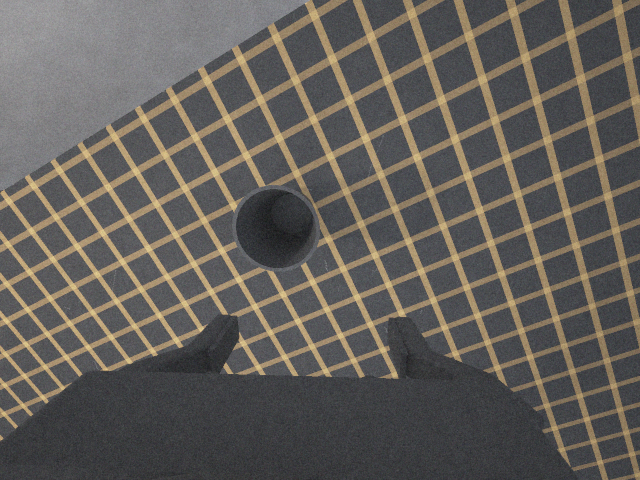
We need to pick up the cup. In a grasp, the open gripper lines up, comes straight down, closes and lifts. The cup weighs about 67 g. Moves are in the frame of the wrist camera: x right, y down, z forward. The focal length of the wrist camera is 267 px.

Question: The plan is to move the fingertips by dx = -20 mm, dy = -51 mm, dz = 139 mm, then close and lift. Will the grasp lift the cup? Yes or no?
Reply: Yes

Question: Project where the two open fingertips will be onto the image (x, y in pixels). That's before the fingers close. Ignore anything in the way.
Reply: [262, 224] and [327, 223]

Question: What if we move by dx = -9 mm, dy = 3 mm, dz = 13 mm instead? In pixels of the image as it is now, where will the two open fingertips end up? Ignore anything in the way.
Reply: [227, 323] and [360, 325]

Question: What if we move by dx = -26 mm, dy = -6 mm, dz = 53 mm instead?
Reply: [223, 288] and [323, 289]

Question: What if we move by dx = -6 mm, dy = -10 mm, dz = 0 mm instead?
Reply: [223, 302] and [372, 303]

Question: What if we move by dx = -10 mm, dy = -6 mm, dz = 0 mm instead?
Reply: [214, 312] and [362, 314]
